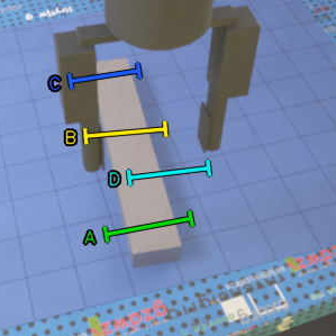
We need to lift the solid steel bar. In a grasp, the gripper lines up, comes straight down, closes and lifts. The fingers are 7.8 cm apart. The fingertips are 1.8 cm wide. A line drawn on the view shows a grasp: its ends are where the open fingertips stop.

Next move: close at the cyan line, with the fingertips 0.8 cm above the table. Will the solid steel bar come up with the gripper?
No.
